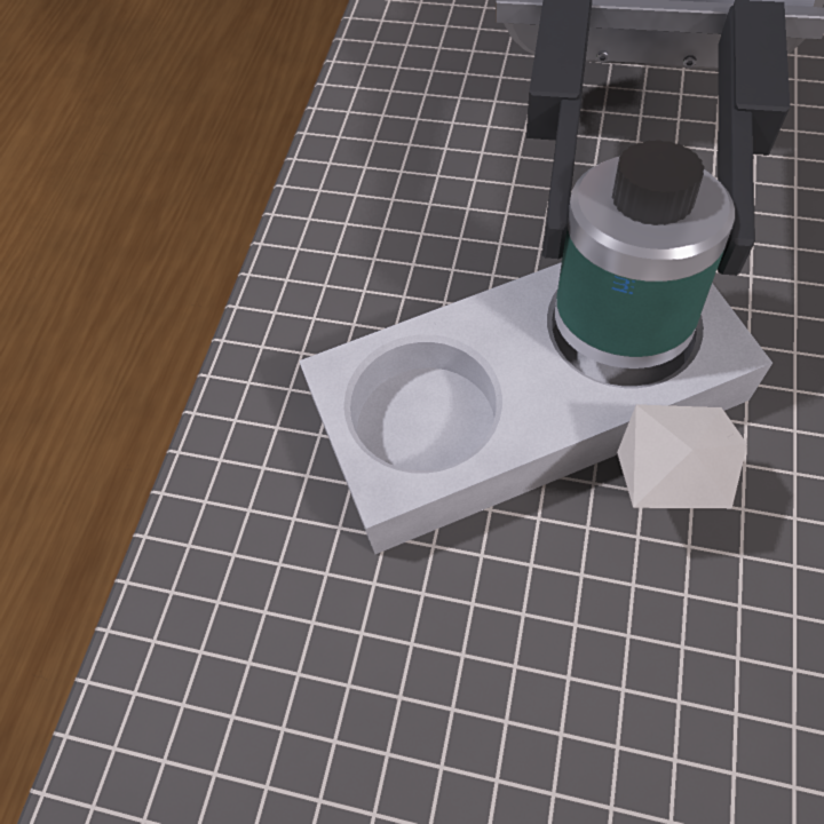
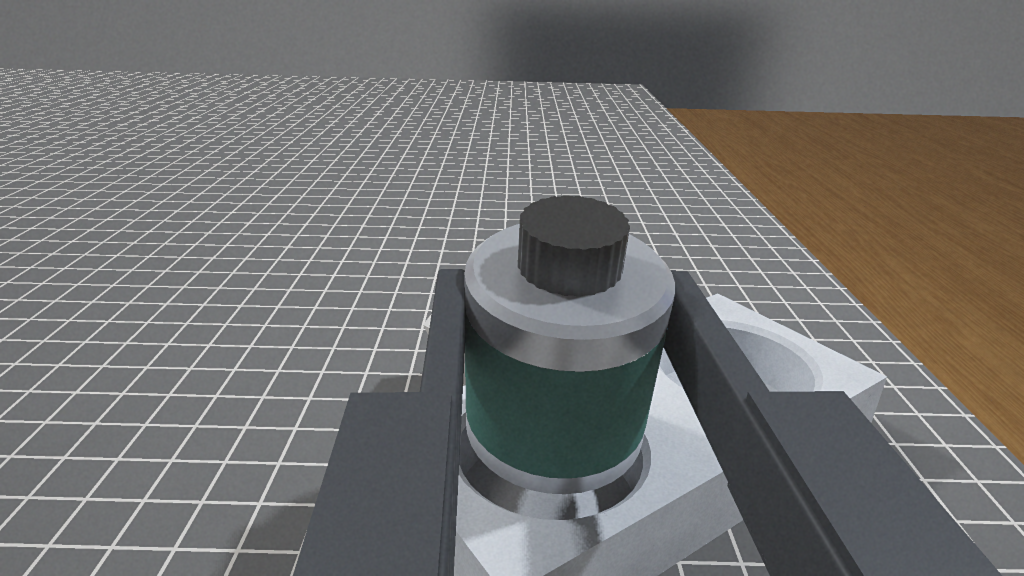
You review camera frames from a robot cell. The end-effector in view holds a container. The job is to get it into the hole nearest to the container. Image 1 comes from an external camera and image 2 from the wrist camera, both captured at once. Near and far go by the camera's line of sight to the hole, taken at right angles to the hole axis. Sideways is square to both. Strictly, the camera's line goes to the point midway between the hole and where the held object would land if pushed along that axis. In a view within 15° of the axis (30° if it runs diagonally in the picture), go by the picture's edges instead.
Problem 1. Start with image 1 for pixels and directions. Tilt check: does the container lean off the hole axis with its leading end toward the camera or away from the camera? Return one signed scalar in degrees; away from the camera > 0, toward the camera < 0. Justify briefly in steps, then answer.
If it were straight, the container would be seen about 36° from end-on
It's seen about 44° from end-on
Its top leans 44 - 36 = 8° away from the camera, so its leading end points toward the camera
Answer: -8

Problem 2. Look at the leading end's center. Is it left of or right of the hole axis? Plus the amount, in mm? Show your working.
Leading end at (623, 319), hole at (624, 322)
Gap along the axis ≈ 4.5 mm
Pushed straight in, it lands at (621, 326)
Its miss has a component of 1.6 px left
Scale that way ≈ 2.83 px/mm
Offset = 1.6 / 2.83 = 0.6 mm
Answer: left, 0.6 mm

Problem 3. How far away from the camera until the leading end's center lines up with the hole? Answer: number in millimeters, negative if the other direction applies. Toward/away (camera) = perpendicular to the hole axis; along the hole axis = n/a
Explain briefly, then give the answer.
Image 1: leading end at (623, 319), hole at (624, 322)
Image 2: leading end at (553, 425), hole at (550, 443)
Let g be the gap along the axis, d the offset away from image 1's camera, and s the offset to the right in image 1
s ≈ -0.6 mm
In image 1 it looks 0.9 mm out along the axis: 0.59 g + 0.81 d = 0.9
In image 2 it looks 4.8 mm out along the axis: 0.76 g - 0.64 d + 0.03 s = 4.8
Solving: g = 4.5 mm, d = -2.2 mm
Answer: 2.2
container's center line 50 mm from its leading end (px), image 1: (650, 207)
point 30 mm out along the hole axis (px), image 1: (639, 270)
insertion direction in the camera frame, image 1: [0.07, 0.47, 0.88]
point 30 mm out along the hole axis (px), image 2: (556, 352)
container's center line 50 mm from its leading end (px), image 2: (568, 277)
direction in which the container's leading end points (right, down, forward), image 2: [-0.03, 0.82, 0.57]
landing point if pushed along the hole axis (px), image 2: (552, 438)

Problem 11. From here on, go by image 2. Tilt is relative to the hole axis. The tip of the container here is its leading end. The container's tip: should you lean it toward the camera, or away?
toward

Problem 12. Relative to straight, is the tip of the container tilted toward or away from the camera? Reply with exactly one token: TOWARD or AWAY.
AWAY
